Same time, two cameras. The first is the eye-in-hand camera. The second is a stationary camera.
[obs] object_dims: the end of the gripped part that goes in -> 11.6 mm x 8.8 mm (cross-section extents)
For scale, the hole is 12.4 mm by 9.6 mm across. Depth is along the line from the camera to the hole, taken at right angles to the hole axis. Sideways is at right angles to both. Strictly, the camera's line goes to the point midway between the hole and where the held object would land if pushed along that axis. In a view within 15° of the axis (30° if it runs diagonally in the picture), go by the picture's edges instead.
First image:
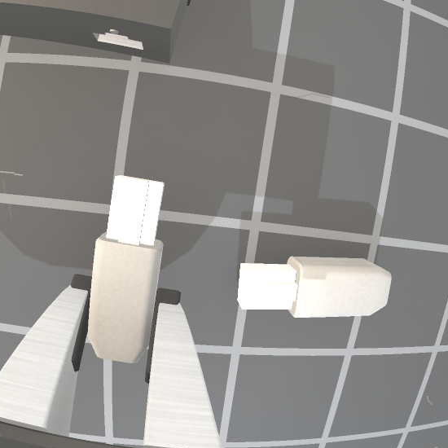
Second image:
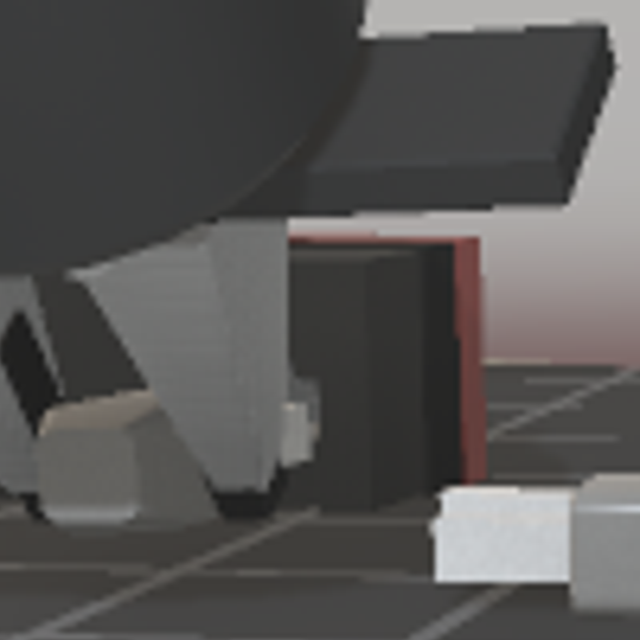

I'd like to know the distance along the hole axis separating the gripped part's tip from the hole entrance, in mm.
32.0

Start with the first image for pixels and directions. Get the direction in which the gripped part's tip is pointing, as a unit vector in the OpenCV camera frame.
[0.19, -0.97, -0.14]

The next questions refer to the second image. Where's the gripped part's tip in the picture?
(264, 431)

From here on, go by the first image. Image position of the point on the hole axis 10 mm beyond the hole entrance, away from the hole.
(107, 79)

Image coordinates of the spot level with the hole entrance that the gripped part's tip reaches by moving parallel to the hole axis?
(173, 51)

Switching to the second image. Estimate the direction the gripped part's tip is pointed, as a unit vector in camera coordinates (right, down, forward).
[0.30, -0.22, 0.93]

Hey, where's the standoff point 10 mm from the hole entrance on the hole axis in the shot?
(240, 416)

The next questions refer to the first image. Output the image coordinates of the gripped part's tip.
(140, 179)

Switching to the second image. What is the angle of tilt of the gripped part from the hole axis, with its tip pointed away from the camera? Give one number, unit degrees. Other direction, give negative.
+3

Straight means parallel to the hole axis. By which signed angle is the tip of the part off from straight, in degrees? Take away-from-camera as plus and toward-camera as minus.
+3°

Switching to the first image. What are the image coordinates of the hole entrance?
(118, 41)

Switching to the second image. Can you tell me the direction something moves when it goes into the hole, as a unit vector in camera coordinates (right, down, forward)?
[0.34, -0.24, 0.91]

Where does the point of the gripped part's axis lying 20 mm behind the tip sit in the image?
(192, 449)

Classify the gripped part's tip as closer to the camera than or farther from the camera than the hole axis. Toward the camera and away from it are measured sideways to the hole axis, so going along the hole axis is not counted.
closer

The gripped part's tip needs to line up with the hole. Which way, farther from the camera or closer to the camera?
farther

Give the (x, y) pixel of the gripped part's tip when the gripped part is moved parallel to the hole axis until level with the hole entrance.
(374, 400)

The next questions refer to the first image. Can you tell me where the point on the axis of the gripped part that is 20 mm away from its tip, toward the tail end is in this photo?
(128, 259)

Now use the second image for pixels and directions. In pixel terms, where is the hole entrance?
(275, 407)
